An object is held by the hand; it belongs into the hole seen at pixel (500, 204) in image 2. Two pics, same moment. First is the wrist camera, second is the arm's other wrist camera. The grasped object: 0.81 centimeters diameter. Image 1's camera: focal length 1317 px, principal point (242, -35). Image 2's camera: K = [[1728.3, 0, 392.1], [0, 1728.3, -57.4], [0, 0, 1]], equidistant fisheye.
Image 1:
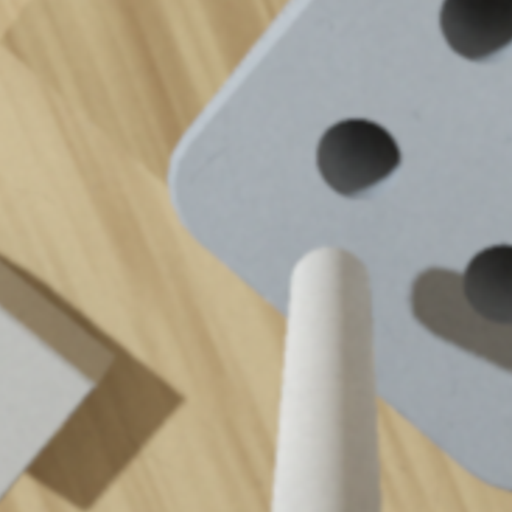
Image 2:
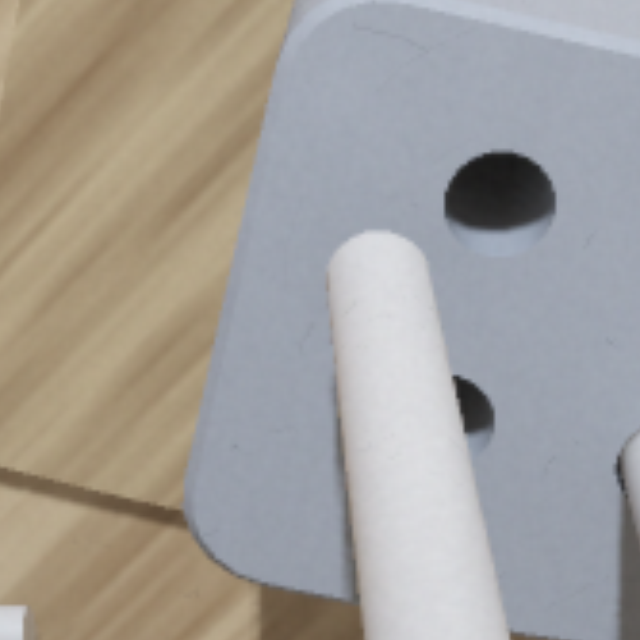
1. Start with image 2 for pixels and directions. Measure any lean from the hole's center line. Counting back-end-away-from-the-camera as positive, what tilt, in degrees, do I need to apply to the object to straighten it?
-8 degrees

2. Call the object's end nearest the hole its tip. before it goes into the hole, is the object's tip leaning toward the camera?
yes

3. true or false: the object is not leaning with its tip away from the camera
true

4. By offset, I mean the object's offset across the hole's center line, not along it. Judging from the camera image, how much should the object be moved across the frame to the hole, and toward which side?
10.2 mm toward the right

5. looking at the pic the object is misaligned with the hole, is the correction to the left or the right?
to the right

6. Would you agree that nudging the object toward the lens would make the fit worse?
No

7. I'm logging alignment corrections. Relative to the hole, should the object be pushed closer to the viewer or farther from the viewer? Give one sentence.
It should be pushed closer to the viewer.

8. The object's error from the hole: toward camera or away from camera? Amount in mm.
Away from camera, 2.2 mm.

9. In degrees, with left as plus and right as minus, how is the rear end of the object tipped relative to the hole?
-4°

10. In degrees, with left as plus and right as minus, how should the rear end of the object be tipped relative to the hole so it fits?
+4°

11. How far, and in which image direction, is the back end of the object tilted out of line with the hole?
4° to the right
